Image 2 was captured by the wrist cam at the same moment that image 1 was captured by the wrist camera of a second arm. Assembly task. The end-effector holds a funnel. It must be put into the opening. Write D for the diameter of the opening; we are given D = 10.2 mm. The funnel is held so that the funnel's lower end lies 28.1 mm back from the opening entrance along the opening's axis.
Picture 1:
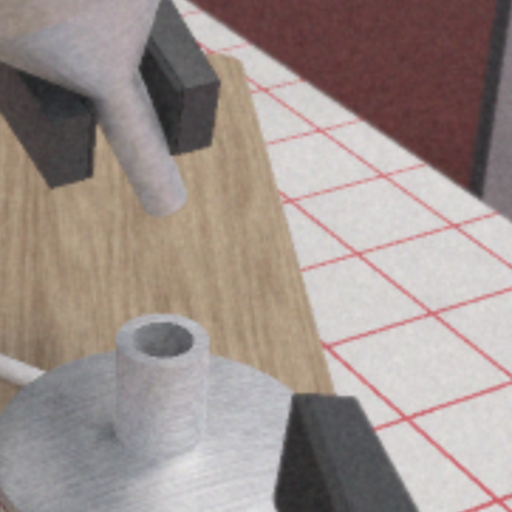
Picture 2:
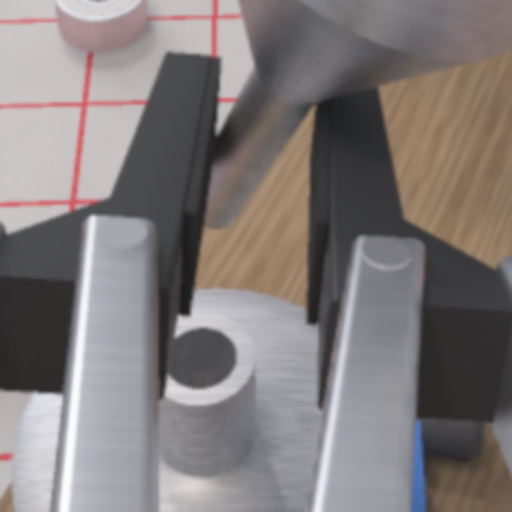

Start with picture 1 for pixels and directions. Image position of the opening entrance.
[162, 339]
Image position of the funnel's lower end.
[164, 200]
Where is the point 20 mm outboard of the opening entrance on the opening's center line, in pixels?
[166, 233]
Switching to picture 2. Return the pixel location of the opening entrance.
[200, 357]
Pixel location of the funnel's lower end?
[210, 207]
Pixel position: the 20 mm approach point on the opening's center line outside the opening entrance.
[195, 266]
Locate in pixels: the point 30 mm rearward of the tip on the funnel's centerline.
[307, 45]
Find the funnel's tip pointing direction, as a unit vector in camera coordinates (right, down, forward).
[-0.44, 0.72, 0.54]
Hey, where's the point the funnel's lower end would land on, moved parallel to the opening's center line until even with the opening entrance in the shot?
[216, 339]
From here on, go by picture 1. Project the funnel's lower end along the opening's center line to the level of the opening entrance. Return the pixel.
[160, 352]
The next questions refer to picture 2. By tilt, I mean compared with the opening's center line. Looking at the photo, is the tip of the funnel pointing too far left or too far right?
It's pointing too far left.
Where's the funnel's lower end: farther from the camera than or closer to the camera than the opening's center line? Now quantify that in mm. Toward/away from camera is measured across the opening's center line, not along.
Farther, 2.9 mm
